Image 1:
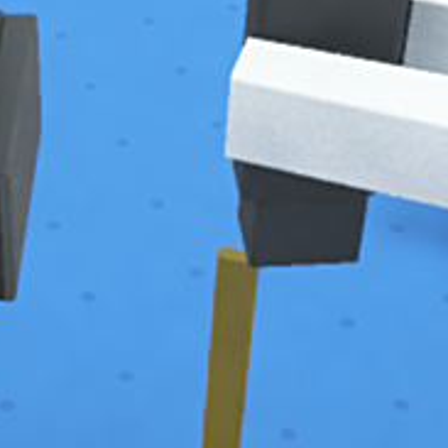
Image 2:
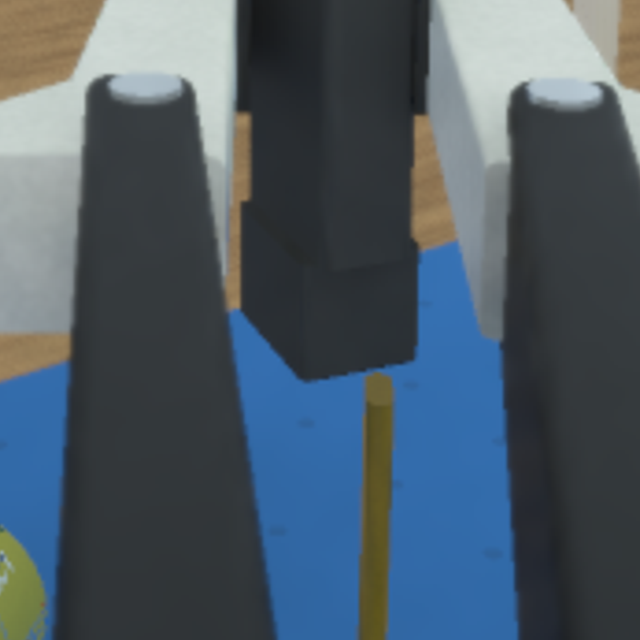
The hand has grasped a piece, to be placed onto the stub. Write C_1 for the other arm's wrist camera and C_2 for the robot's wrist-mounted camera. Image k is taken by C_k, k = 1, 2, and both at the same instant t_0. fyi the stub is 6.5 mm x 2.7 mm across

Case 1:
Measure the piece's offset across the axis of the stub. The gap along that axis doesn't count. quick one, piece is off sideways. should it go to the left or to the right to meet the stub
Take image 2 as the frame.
to the right
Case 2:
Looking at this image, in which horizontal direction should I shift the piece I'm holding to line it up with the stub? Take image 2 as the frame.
To the right.
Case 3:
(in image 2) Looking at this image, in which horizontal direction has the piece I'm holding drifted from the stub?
To the left.
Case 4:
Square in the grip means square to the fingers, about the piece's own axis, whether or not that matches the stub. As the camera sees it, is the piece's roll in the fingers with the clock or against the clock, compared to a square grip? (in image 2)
against the clock
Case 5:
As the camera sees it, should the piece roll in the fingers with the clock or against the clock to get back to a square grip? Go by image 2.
with the clock
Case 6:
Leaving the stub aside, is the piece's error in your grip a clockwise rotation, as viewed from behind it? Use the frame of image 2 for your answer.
No
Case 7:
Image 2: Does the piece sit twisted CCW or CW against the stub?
It sits twisted 22° CCW.
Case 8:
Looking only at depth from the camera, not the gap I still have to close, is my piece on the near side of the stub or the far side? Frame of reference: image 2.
It's on the near side.
